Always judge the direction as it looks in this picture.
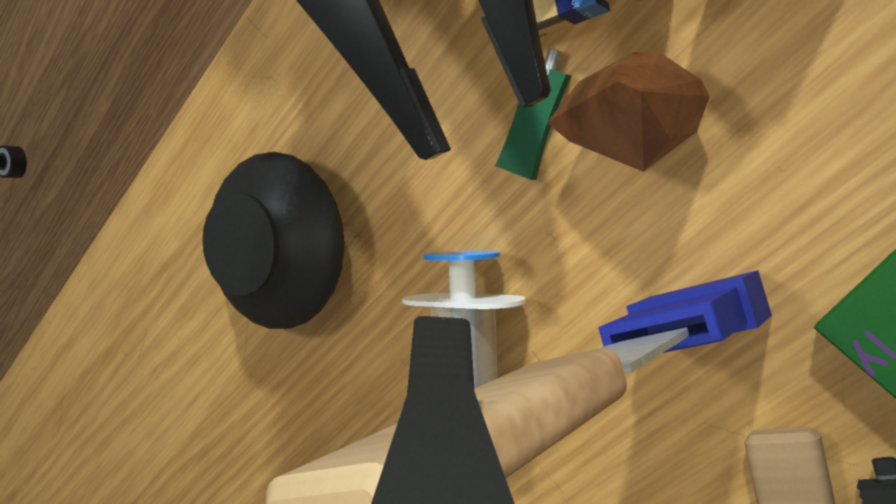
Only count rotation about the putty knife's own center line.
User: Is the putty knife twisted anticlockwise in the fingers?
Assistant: yes
